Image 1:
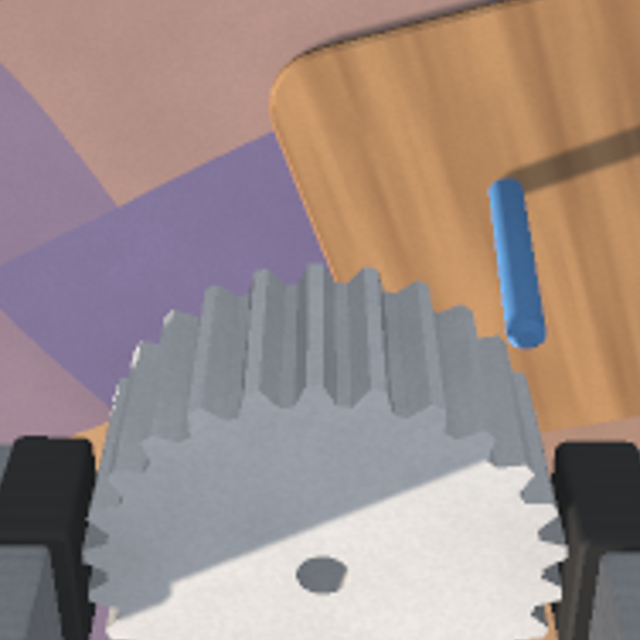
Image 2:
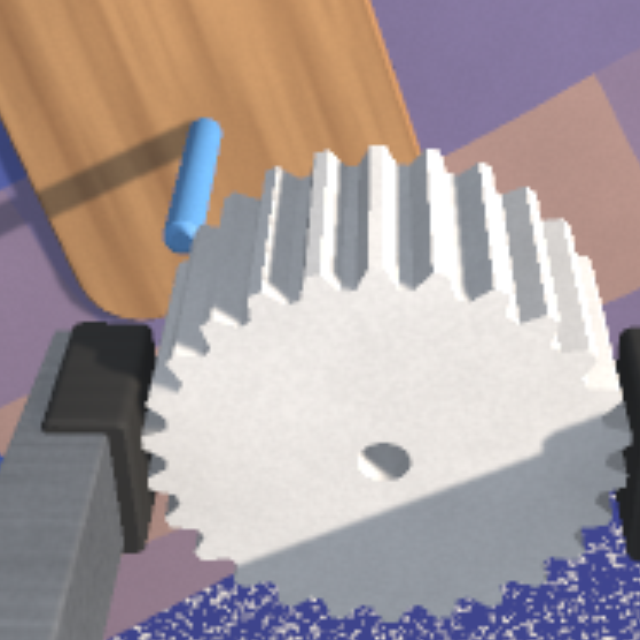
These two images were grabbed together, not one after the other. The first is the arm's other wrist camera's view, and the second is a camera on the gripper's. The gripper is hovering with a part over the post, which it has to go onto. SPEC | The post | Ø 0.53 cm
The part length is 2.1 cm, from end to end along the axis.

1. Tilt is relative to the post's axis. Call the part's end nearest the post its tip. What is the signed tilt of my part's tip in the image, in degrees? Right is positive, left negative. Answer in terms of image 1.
-3°
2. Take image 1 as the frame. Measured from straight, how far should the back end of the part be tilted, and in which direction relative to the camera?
7°, away from the camera
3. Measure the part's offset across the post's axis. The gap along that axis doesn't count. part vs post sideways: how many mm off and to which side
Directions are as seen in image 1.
26.7 mm, left
